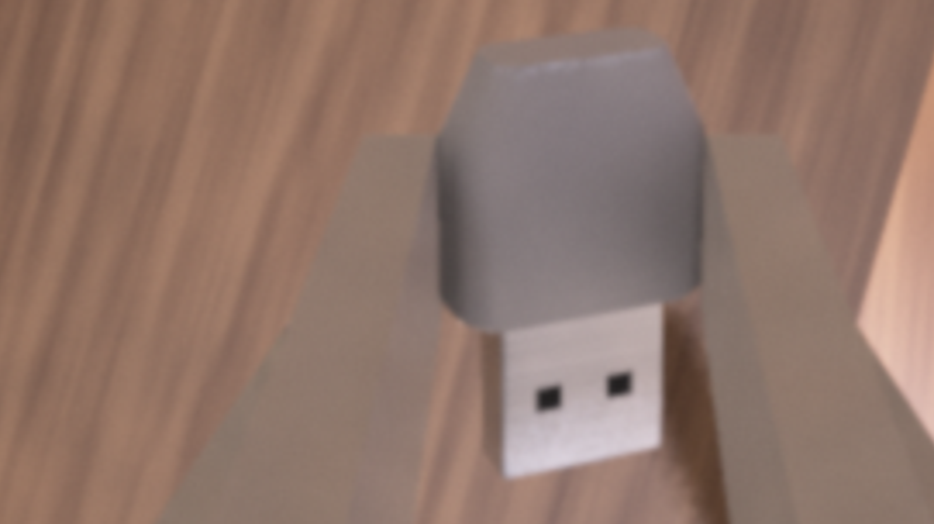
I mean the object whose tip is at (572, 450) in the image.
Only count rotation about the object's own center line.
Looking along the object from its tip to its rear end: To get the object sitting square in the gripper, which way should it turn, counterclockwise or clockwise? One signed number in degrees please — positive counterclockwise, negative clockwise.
+23
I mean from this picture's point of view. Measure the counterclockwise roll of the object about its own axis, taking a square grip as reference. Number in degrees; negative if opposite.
+23
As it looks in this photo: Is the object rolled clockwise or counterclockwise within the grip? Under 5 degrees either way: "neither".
counterclockwise
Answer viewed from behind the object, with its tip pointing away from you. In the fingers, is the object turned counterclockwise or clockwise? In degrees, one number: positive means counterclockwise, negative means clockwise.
+23
